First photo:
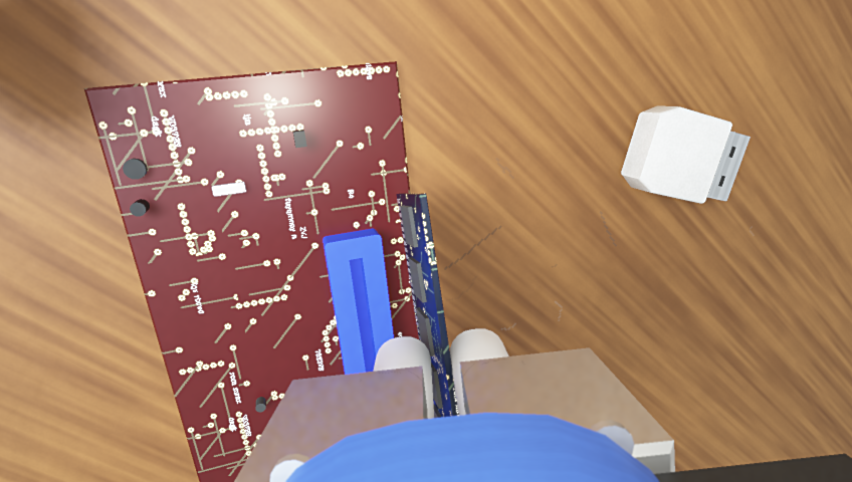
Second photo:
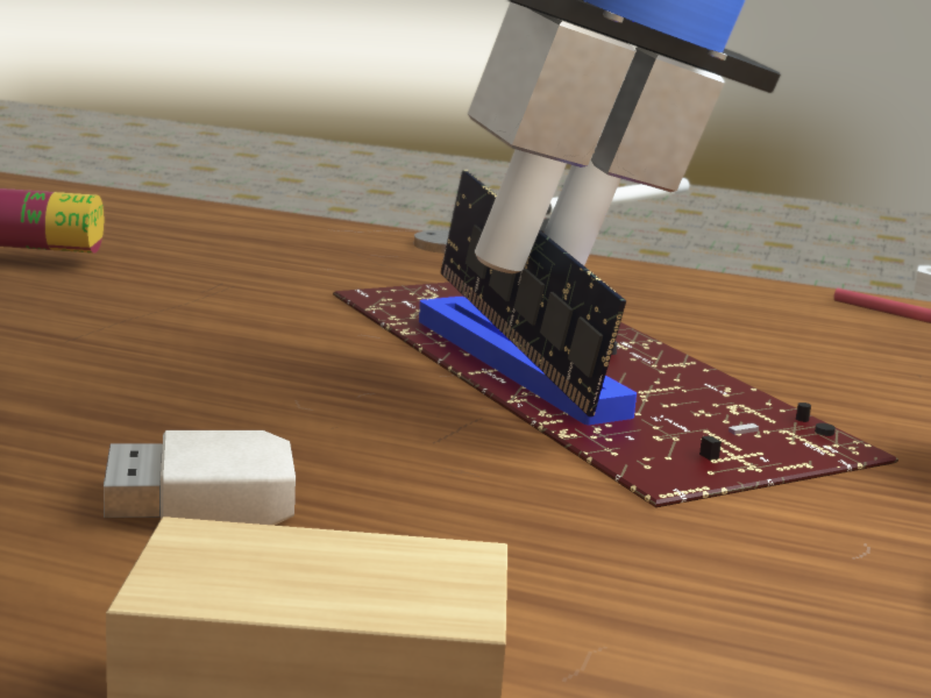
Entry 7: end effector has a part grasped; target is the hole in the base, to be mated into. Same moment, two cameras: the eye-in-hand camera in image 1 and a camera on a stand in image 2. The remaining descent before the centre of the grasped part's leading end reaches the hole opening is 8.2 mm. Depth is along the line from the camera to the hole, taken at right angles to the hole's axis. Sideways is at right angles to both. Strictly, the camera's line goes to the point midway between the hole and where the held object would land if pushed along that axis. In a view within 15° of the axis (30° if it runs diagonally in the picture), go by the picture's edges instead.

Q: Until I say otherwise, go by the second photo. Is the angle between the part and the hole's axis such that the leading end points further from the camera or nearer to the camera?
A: further
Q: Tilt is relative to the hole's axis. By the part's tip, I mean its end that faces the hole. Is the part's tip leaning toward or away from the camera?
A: It's leaning away from the camera.
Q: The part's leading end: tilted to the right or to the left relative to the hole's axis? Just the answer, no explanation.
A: left
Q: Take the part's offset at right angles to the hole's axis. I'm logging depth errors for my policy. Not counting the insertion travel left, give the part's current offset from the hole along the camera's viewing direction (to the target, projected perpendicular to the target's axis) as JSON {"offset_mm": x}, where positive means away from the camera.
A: {"offset_mm": -24.1}
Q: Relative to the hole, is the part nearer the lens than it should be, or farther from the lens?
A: Nearer
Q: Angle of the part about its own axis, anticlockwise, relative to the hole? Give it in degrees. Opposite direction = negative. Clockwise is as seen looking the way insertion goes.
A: +1
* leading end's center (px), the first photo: (420, 332)
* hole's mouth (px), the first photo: (373, 384)
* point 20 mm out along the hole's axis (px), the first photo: (386, 423)
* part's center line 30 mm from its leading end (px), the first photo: (446, 367)
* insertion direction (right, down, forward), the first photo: [-0.28, -0.28, 0.92]
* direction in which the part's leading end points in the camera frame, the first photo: [-0.21, -0.09, 0.97]
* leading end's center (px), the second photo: (510, 339)
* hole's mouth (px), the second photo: (518, 342)
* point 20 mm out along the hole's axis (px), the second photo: (524, 276)
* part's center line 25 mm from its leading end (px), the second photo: (530, 257)
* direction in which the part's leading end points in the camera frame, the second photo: [-0.20, 0.88, 0.44]
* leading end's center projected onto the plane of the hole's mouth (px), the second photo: (508, 368)
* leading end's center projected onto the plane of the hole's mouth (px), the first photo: (413, 320)
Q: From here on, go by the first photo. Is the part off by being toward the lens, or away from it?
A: Toward the lens, 14.6 mm.
